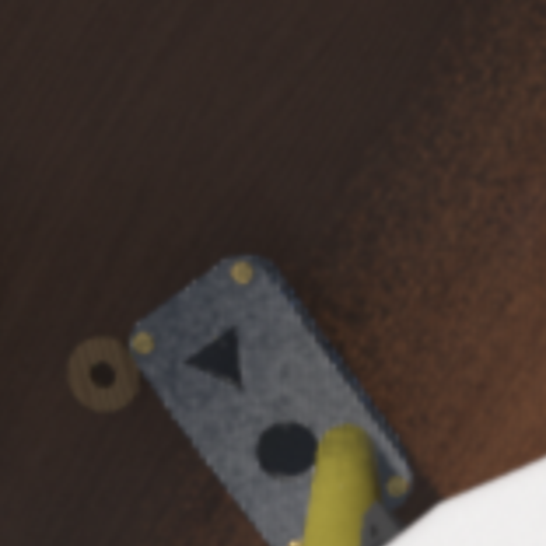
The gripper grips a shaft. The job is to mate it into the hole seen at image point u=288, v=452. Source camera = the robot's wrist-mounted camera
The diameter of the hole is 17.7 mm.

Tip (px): (347, 451)
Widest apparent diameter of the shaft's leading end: 58 px
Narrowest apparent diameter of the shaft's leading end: 55 px
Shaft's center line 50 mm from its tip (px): (345, 510)
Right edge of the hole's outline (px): (320, 452)
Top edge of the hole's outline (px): (287, 420)
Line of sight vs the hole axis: 15 degrees
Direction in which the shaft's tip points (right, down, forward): [0.00, 0.02, 1.00]
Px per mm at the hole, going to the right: 3.7
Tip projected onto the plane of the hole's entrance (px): (347, 450)
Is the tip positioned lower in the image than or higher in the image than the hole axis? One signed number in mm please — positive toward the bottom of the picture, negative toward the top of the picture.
-0.8
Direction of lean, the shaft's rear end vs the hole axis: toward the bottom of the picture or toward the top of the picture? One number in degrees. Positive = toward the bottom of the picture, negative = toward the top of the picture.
0
